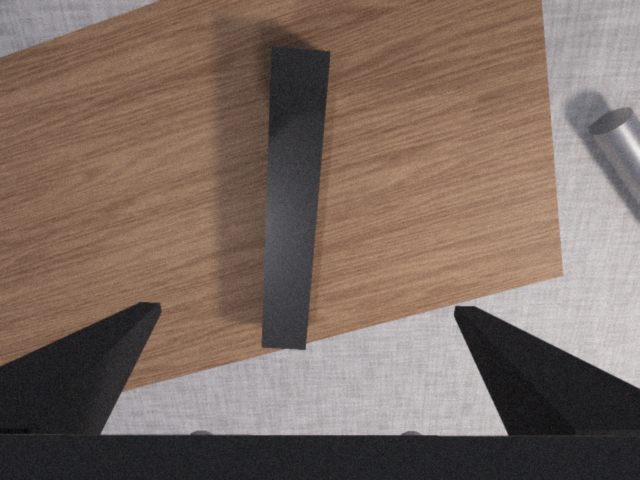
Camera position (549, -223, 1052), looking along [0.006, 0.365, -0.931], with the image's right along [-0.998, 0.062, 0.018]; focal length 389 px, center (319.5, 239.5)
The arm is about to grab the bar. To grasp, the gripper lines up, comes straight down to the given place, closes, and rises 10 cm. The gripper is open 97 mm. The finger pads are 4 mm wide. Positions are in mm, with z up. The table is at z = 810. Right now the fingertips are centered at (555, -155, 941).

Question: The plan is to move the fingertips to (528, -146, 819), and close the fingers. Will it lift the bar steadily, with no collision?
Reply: No.

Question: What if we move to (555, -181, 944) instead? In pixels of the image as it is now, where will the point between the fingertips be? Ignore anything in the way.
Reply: (304, 240)

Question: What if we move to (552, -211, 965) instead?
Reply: (305, 147)

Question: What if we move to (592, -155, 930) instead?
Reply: (206, 298)

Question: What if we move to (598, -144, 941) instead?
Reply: (187, 344)

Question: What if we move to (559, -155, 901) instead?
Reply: (300, 259)

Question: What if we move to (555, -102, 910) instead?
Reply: (318, 373)

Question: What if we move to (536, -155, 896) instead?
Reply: (352, 252)

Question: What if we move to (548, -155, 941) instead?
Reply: (329, 307)
